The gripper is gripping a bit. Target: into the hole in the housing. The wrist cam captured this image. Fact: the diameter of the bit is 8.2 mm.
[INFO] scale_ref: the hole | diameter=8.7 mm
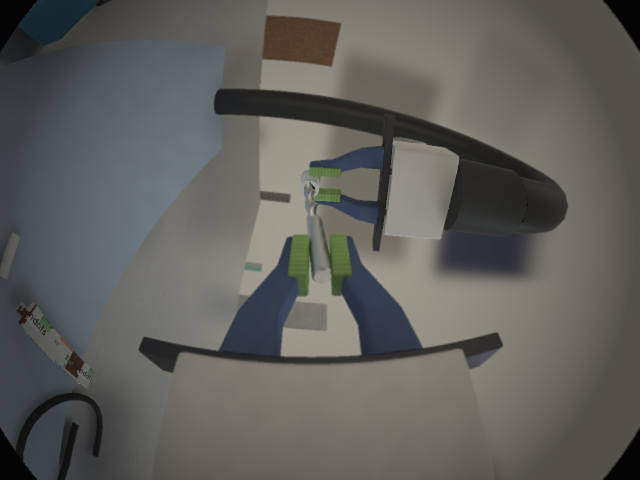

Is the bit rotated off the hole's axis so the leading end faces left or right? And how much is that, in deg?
5° left
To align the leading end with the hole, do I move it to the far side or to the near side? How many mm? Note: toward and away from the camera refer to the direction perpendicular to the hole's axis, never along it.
6.1 mm to the far side
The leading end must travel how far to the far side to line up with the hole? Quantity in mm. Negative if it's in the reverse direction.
6.1
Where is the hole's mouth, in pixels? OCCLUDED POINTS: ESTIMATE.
(309, 189)
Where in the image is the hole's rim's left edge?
(303, 189)
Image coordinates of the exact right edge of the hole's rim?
(315, 190)
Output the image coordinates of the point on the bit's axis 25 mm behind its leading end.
(311, 200)
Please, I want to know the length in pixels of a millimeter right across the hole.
1.3
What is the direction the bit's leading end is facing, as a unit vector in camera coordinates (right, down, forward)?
[-0.09, -0.56, 0.82]
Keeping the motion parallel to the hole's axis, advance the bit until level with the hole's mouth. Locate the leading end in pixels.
(309, 182)
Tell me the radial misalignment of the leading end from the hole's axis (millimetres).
6.1
